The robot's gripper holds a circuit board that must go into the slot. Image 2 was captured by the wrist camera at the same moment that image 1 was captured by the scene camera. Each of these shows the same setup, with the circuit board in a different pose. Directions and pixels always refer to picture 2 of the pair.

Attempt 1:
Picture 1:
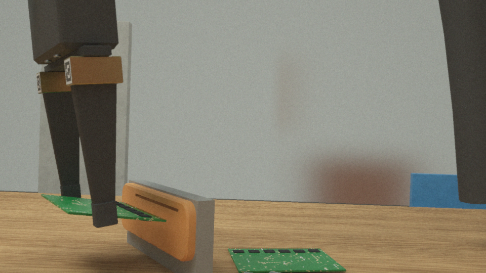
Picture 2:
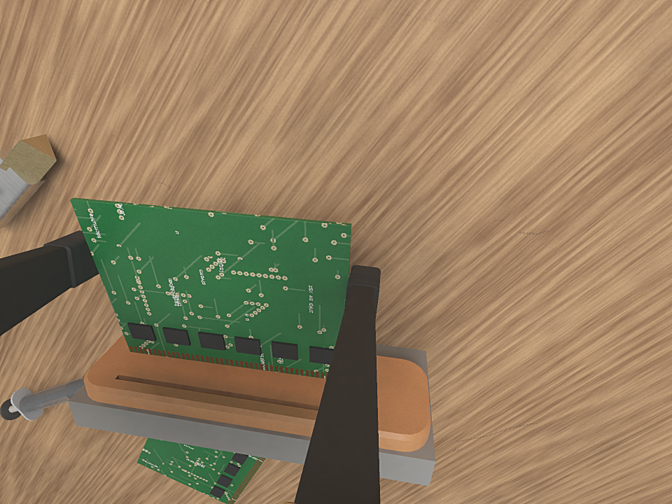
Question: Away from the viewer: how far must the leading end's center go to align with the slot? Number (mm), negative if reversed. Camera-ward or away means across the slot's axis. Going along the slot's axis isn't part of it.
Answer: -5.7
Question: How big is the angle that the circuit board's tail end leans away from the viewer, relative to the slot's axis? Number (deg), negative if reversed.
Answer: -8
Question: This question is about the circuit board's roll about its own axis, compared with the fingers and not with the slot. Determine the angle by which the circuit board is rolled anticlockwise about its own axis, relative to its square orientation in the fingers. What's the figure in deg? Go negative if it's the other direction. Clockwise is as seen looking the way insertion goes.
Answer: 0
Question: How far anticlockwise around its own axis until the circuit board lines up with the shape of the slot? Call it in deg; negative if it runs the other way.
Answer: 0

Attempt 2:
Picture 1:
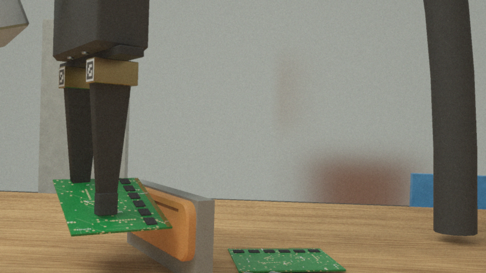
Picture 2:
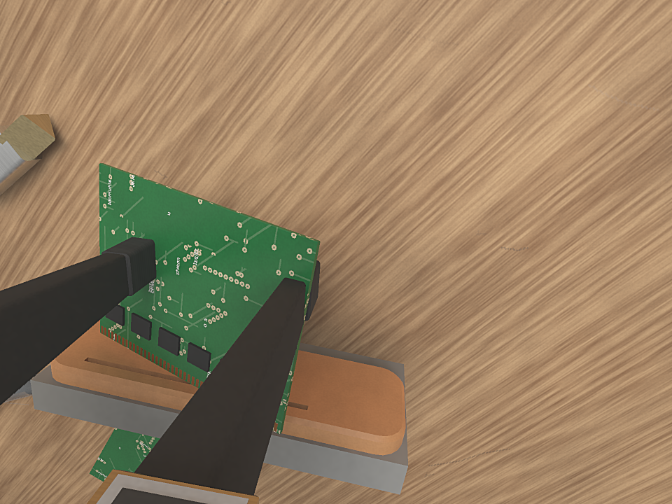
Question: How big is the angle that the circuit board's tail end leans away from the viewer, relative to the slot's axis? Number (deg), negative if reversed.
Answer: -1
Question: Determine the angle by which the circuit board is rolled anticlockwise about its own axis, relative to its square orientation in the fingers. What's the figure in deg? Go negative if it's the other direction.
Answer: -18
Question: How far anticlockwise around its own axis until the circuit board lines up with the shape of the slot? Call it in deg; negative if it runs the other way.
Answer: 18
